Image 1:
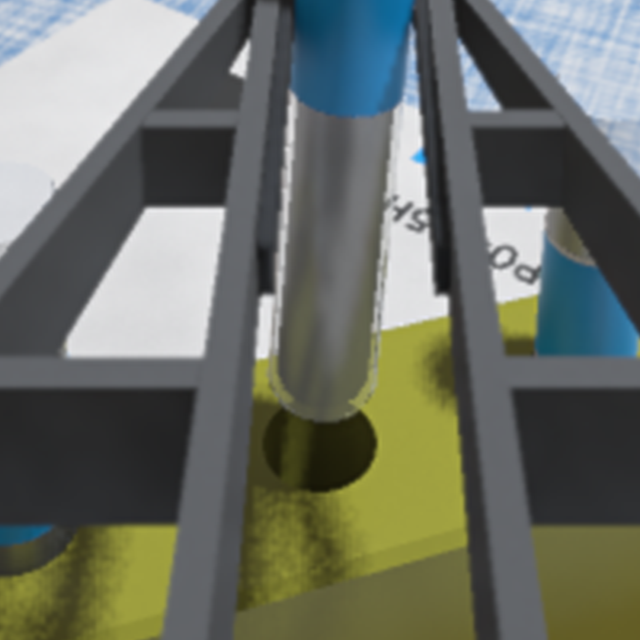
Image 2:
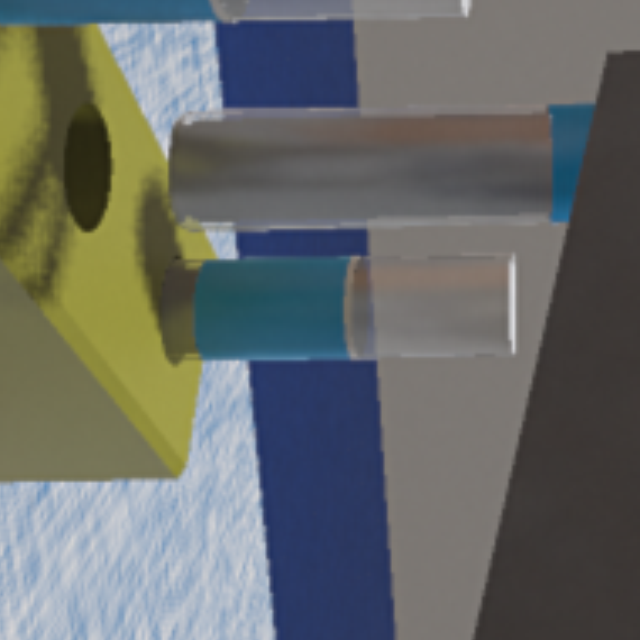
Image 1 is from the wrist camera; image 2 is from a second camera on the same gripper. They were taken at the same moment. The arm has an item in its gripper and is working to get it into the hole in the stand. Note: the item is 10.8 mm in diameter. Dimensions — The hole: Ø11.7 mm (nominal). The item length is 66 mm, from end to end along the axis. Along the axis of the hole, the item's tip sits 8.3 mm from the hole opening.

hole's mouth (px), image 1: (320, 442)
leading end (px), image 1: (321, 383)
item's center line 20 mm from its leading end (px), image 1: (336, 207)
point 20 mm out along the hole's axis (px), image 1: (322, 282)
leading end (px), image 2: (179, 171)
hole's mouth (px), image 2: (89, 167)
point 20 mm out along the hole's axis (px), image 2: (311, 163)
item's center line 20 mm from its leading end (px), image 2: (405, 166)
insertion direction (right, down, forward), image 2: [-1.00, 0.02, 0.00]
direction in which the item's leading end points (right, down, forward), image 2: [-1.00, 0.02, -0.09]
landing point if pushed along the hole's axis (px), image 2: (86, 172)
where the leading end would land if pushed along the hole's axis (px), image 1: (320, 448)

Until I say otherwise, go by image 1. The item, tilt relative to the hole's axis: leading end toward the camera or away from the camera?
toward

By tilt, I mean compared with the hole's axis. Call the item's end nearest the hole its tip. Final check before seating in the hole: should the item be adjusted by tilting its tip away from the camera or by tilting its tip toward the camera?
It should be adjusted by tilting its tip 4° away from the camera.

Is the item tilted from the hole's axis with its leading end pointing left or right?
left

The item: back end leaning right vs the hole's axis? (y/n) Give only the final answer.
yes
